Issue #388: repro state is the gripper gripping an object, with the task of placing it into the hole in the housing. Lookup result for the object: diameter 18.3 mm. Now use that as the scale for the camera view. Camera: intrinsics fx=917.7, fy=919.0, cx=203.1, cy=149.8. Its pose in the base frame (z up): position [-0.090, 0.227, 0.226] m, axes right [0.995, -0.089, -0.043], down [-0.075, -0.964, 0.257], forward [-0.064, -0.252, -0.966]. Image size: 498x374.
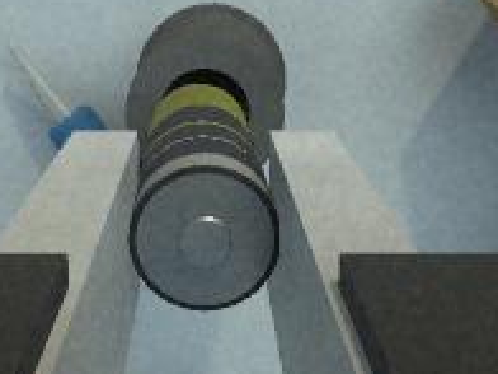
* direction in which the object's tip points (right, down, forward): [-0.02, -0.22, 0.98]
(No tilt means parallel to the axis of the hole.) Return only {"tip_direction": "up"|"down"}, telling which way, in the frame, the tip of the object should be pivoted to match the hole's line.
{"tip_direction": "up"}
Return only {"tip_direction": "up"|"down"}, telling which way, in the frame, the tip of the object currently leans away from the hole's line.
{"tip_direction": "down"}
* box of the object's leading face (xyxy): [150, 83, 247, 178]
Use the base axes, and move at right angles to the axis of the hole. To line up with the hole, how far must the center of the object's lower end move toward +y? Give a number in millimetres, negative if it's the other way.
-0.4
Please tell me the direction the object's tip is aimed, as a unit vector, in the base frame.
[-0.06, -0.03, -1.00]
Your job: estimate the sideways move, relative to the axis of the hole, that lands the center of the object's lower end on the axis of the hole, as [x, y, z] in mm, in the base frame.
[0.4, -0.4, 0.0]
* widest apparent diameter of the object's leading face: 97 px
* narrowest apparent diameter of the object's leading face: 94 px
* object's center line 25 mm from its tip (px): [200, 162]
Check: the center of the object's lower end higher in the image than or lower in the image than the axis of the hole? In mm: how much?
higher, 0.4 mm
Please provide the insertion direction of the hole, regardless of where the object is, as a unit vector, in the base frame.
[0.00, 0.00, -1.00]
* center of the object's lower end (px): [198, 131]
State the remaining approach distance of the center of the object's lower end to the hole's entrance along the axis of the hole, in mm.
Can't tell exactly when looking along the axis: roughly 10 to 29 mm. A side view would settle it.
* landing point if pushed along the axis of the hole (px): [202, 112]
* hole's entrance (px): [204, 113]
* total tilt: 4°
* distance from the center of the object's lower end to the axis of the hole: 0.6 mm
